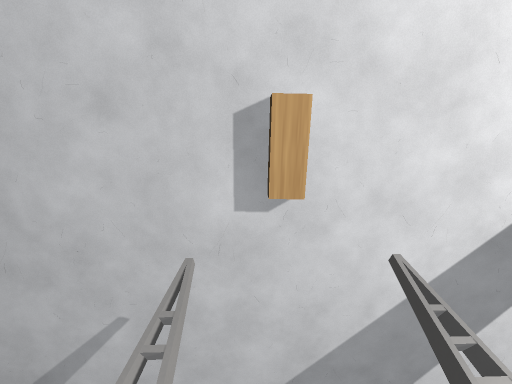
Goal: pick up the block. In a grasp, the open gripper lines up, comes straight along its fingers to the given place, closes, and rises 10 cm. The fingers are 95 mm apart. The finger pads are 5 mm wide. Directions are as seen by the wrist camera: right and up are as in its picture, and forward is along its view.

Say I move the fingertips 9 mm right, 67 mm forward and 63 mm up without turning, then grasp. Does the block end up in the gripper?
Yes

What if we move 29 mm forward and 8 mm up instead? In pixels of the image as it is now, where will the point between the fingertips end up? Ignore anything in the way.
(285, 231)

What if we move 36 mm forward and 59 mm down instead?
(283, 334)

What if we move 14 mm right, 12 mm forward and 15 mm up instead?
(315, 224)

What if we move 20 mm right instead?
(335, 259)

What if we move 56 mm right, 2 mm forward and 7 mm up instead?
(406, 243)

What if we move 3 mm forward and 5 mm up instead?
(292, 247)

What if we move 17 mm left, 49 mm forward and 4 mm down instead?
(257, 243)
